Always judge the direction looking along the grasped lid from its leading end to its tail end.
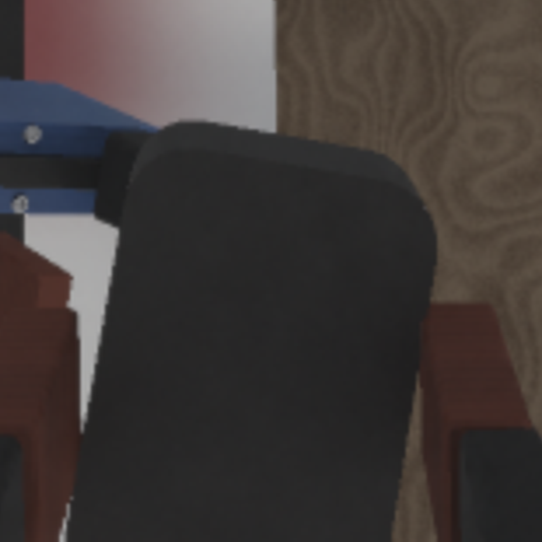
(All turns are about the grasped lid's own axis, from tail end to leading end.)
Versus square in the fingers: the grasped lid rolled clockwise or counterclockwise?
Counterclockwise
